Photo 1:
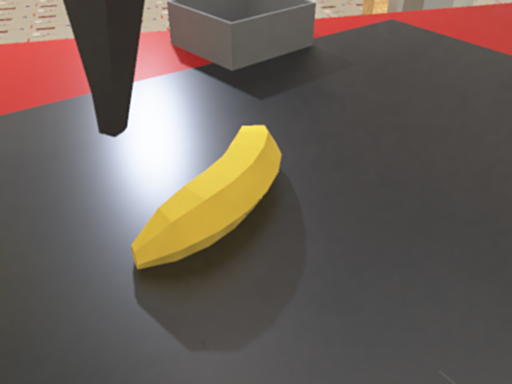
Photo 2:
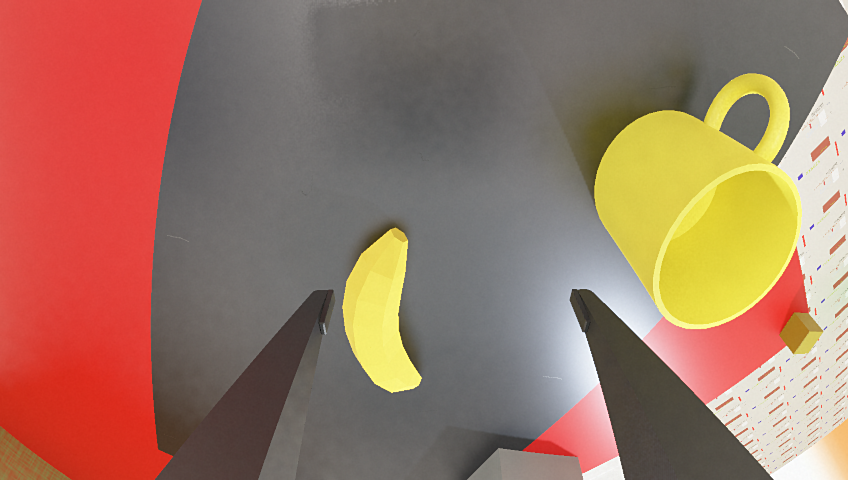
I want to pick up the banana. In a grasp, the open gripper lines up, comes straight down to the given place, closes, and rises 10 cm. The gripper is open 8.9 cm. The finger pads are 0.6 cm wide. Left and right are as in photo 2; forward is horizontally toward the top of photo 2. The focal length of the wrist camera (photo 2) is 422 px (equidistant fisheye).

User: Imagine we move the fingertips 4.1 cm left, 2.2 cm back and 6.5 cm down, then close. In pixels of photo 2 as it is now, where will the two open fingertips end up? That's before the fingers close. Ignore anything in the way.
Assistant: (287, 249) and (452, 249)

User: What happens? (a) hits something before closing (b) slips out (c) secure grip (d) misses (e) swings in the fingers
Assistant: d
